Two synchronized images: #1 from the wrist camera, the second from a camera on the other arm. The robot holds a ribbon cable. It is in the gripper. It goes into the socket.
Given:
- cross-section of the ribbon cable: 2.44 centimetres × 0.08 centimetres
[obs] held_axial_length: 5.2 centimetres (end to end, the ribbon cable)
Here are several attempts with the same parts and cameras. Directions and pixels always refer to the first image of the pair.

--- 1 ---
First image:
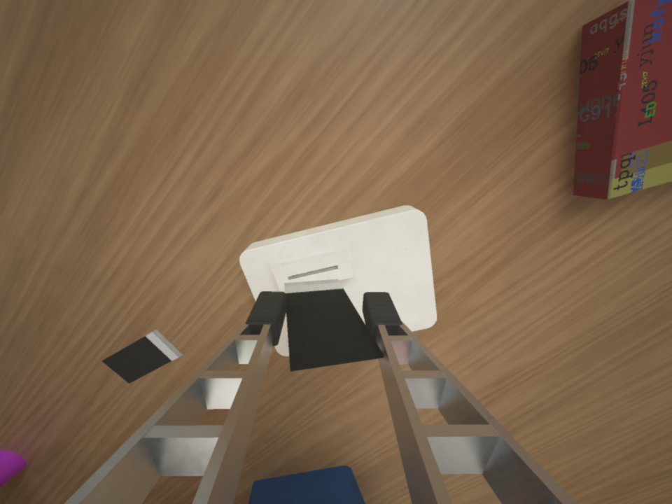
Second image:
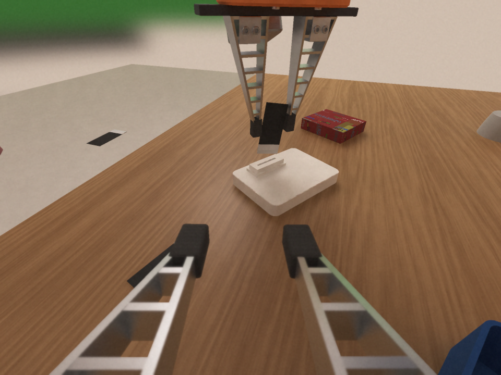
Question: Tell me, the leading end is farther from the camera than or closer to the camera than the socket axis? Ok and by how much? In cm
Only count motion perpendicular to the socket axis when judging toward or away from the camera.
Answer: 0.0 cm
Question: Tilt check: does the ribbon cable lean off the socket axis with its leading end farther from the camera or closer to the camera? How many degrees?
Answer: 5° farther
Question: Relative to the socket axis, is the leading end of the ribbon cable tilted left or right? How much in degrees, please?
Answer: 11° left
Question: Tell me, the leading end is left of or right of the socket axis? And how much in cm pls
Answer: 0.0 cm
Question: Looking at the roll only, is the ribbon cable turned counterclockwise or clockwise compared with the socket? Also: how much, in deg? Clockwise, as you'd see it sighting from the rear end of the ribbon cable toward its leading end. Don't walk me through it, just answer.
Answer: 15° clockwise
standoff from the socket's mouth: 1.0 cm

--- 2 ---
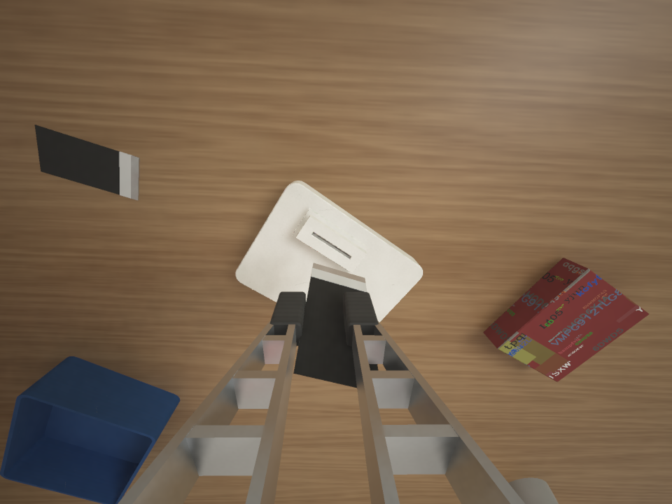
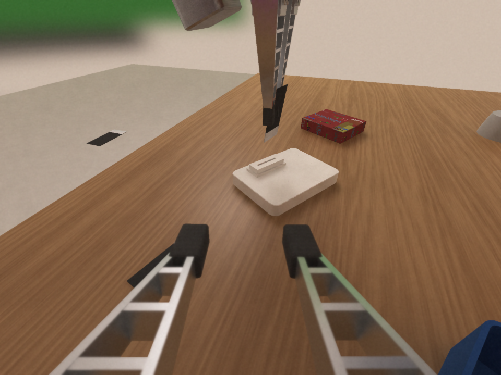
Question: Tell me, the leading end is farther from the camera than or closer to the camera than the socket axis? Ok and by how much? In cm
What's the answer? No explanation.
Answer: 0.2 cm farther
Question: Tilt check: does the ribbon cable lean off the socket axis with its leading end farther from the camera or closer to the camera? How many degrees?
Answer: 8° closer
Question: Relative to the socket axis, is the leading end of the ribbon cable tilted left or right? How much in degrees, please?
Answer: 4° right
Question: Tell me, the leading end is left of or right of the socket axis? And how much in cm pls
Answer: 0.2 cm right
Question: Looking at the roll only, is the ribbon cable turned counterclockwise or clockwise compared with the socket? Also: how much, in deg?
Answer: 16° counterclockwise
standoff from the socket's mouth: 2.6 cm

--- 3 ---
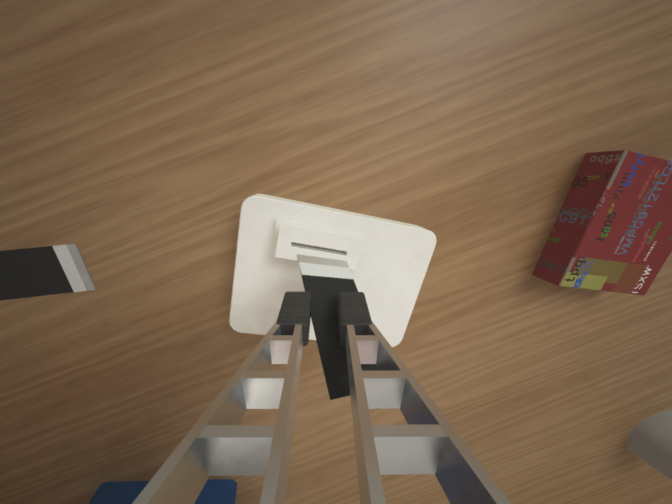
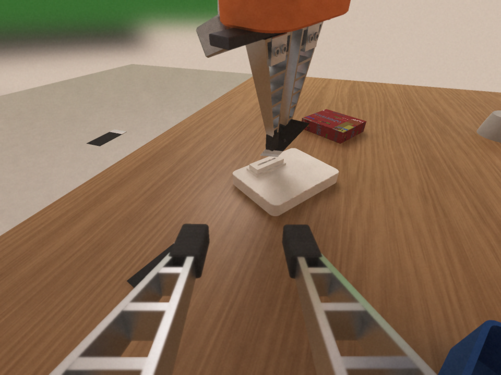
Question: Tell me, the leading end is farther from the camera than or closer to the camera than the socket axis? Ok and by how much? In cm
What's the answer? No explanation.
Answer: 0.2 cm farther
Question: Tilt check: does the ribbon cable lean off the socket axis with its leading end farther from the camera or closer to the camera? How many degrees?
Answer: 34° closer
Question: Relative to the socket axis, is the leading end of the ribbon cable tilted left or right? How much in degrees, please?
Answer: 1° left
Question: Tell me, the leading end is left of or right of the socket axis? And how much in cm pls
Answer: 0.0 cm
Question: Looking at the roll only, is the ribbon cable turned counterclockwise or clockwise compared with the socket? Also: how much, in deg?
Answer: 11° clockwise
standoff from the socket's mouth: 0.7 cm

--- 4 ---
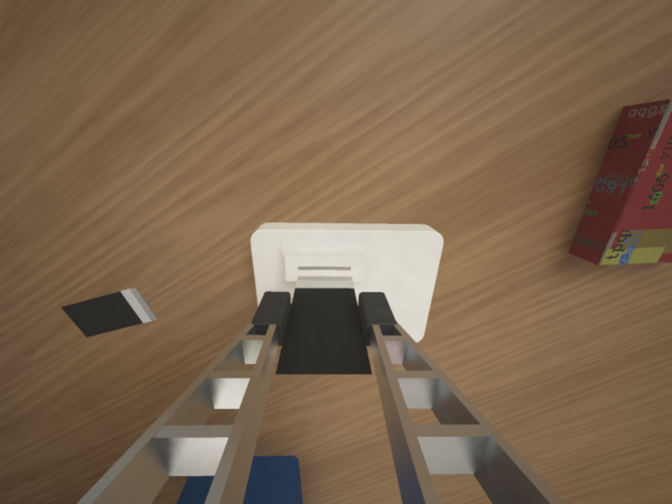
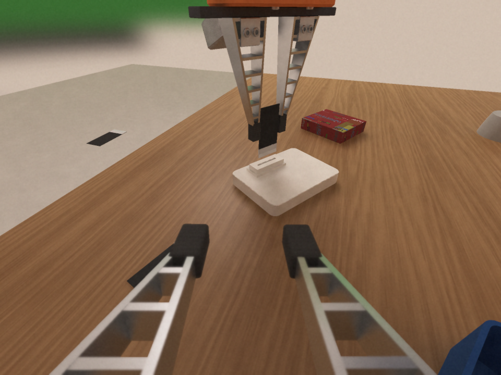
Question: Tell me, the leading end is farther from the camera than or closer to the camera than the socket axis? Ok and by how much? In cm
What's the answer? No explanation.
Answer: 0.0 cm
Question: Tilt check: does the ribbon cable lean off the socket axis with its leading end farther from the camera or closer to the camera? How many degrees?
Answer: 0°
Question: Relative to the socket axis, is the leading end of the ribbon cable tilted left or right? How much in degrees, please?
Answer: 0°
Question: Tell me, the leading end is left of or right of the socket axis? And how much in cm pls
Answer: 0.0 cm
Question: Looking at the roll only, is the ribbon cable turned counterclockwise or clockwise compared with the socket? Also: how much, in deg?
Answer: 0°
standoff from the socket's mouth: 0.8 cm
